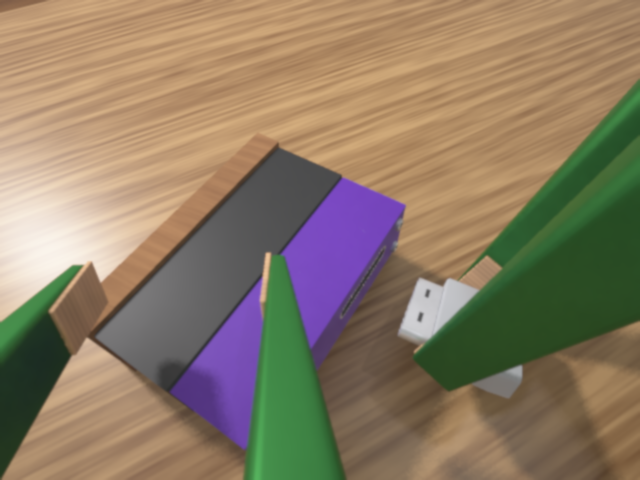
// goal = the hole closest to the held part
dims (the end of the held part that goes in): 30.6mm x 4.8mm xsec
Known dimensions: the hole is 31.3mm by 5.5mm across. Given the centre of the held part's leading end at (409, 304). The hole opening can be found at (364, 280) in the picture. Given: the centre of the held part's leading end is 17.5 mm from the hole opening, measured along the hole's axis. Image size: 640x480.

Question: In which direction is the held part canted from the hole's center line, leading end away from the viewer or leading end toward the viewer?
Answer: Toward
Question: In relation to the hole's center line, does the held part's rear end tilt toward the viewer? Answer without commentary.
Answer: No
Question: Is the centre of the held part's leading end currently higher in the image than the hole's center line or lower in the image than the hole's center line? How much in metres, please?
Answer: 0.0000 m
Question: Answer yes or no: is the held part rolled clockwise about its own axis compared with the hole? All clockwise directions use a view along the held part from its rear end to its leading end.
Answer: Yes
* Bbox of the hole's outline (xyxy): [341, 247, 384, 316]
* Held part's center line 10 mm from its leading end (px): (437, 316)
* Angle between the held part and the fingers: 73°
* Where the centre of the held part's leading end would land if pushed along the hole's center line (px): (364, 280)
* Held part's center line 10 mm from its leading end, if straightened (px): (436, 318)
